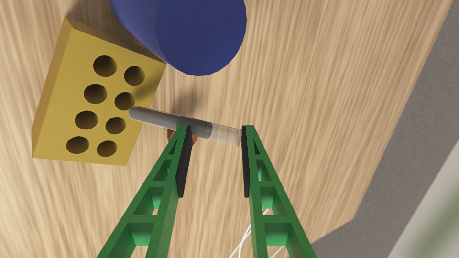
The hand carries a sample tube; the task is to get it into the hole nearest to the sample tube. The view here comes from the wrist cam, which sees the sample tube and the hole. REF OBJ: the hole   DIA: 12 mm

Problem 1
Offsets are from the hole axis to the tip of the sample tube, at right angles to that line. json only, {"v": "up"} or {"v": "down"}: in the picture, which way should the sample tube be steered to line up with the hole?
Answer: {"v": "up"}

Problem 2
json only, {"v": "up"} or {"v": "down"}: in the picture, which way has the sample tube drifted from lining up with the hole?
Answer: {"v": "down"}

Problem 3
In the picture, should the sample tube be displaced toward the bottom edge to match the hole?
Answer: No

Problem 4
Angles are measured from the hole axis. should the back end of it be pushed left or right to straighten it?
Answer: left

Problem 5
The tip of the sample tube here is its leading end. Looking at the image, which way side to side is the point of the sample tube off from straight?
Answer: Left
